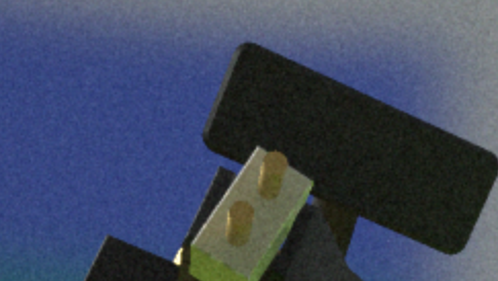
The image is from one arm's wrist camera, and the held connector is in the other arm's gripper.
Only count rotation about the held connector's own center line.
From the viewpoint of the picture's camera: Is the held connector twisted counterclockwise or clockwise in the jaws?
Clockwise
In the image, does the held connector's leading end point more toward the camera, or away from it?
Toward
